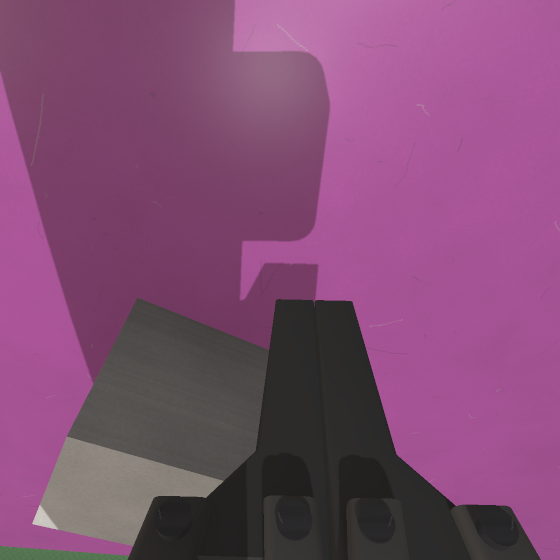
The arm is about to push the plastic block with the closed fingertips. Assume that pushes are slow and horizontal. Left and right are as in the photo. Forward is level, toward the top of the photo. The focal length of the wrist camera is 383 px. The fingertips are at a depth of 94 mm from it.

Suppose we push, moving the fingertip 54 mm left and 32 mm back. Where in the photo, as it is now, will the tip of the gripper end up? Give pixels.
[122, 409]

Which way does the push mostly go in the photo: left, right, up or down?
left

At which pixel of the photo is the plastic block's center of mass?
[163, 429]

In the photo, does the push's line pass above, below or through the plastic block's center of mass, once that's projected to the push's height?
Above it

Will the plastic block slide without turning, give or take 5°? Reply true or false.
false
